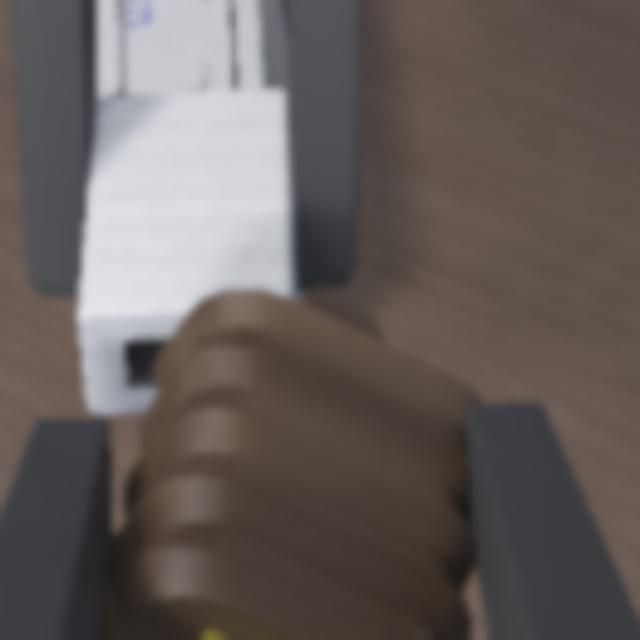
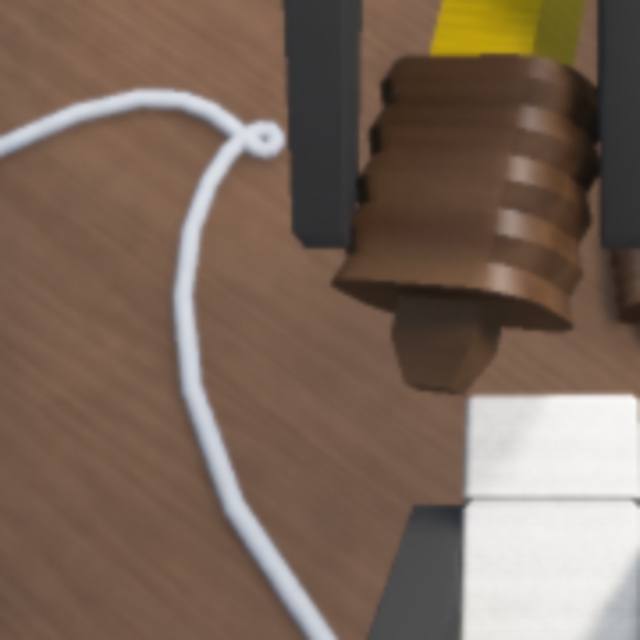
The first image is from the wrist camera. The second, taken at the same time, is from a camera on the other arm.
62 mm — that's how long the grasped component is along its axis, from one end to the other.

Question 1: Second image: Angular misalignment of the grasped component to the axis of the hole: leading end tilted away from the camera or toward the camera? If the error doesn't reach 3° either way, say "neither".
away
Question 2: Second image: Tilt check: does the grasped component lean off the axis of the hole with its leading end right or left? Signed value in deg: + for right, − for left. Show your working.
Leading end at (433,389)
30 mm back along its center line: (492,108)
If it were straight, that would be at (445,112)
The difference has a component of 46.9 px right
At about 8.95 px/mm, that's 46.9 / 8.95 = 5.2 mm
Its rear end leans asin(5.2 / 30) = 10° that way, so its leading end points left
Answer: -10
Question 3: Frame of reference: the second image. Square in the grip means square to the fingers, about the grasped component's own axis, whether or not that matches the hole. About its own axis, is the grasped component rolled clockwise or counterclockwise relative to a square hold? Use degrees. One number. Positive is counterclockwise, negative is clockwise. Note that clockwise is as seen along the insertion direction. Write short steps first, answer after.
Across its leading end, its midline runs from (411,387) to (456,392)
Square in the fingers, that would run from (408,384) to (459,394)
So it's rolled about 27° clockwise
Answer: -27
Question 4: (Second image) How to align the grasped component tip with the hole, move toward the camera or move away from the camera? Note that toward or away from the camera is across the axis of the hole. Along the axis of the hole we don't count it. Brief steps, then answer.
The second image: leading end at (433,389), hole at (552,411)
The first image: leading end at (335,315), hole at (189,362)
Let g be the gap along the axis, d the offset away from the second image's camera, and s the offset to the right in the second image
s ≈ -12.2 mm
In the second image it looks 2.0 mm out along the axis: 0.98 g - 0.22 d - 0.01 s = 2.0
In the first image it looks -3.5 mm out along the axis: 0.8 g + 0.59 d + 0.05 s = -3.5
Solving: g = 0.6 mm, d = -5.7 mm
Answer: away
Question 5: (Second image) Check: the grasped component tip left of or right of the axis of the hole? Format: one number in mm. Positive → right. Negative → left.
-12.2
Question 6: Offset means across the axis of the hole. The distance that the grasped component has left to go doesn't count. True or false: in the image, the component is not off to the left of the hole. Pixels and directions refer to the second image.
False
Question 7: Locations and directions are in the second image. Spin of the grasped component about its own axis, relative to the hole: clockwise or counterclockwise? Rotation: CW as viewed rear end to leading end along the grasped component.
clockwise
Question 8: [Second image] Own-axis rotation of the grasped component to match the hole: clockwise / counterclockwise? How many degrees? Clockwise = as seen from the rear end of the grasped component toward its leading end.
counterclockwise, 26°
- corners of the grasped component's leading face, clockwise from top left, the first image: (314,289), (373,318), (357,340), (298,312)
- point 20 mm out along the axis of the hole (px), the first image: (184,599)
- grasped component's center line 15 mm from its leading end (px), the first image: (307,475)
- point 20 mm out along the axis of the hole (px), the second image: (552,223)
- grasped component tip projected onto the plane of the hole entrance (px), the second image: (433,396)
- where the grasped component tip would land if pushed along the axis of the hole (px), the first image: (335,307)
